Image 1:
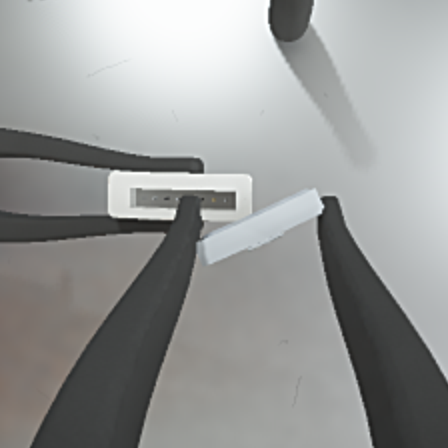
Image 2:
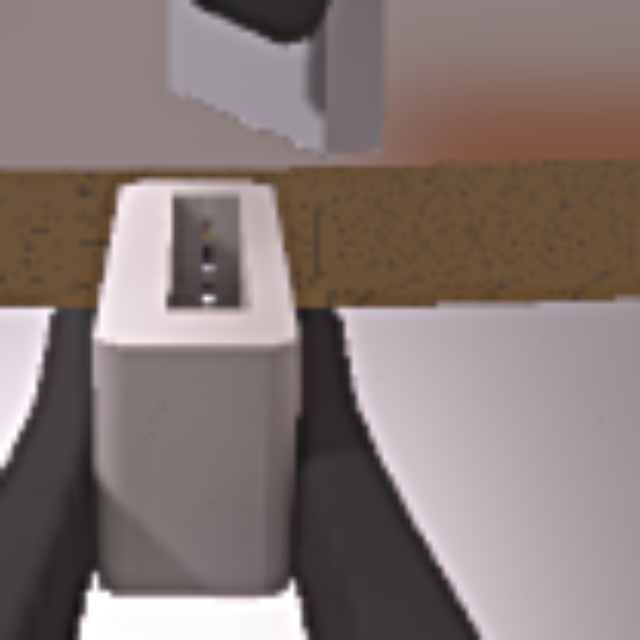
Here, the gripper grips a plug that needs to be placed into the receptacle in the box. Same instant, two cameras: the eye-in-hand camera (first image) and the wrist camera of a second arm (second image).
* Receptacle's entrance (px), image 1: (181, 199)
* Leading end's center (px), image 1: (259, 221)
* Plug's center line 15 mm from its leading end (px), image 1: (259, 225)
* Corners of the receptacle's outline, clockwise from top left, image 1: (129, 188), (235, 190), (235, 211), (129, 207)
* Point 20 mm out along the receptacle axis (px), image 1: (172, 202)
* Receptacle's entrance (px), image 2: (208, 246)
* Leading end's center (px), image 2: (266, 118)
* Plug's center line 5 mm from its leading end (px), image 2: (267, 73)
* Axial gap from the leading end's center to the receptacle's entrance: 6 mm
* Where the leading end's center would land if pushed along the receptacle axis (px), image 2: (266, 176)
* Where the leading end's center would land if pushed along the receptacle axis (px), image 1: (259, 220)
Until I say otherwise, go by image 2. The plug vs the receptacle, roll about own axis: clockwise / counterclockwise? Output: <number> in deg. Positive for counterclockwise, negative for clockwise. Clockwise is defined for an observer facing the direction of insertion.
25
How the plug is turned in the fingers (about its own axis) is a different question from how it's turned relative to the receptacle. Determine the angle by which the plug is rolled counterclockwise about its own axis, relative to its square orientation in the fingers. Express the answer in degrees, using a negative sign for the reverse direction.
25
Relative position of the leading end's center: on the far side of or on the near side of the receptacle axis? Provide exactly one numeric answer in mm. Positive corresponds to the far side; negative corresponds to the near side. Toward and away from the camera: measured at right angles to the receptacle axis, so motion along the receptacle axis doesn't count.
27
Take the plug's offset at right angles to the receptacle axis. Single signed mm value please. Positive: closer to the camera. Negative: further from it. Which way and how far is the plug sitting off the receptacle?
-27
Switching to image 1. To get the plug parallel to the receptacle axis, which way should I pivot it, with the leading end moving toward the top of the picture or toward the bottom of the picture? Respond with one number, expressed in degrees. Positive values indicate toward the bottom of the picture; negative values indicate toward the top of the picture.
0
